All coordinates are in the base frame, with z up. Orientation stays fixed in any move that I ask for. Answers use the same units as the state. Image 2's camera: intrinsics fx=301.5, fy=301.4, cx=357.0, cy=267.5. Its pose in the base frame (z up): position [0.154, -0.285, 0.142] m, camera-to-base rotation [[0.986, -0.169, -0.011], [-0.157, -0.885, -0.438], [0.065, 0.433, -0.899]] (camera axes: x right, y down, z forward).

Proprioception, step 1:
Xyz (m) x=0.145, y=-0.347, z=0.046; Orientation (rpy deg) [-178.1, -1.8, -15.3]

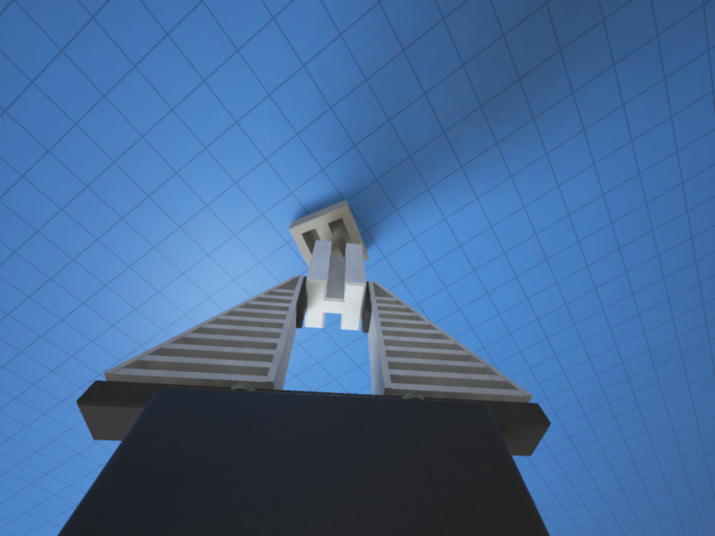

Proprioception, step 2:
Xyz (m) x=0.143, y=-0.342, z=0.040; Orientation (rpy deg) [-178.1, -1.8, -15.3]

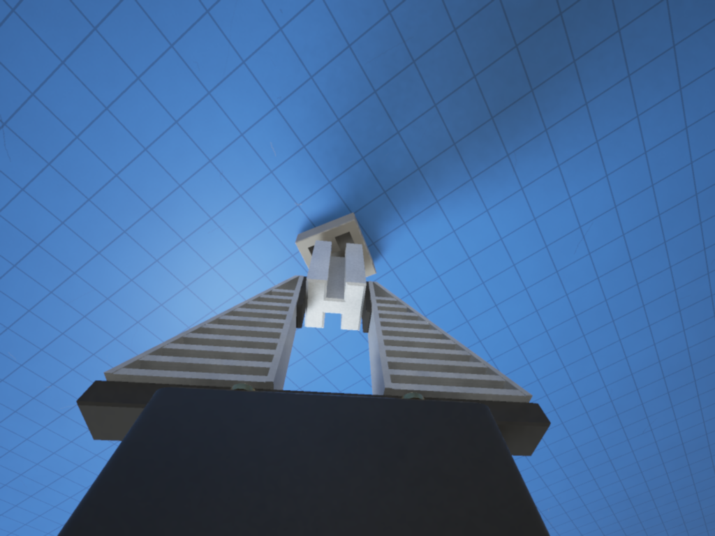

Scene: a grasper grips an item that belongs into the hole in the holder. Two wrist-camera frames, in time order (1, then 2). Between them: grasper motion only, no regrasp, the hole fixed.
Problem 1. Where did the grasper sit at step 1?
x=0.145, y=-0.347, z=0.046
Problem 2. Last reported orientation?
[-178.1, -1.8, -15.3]
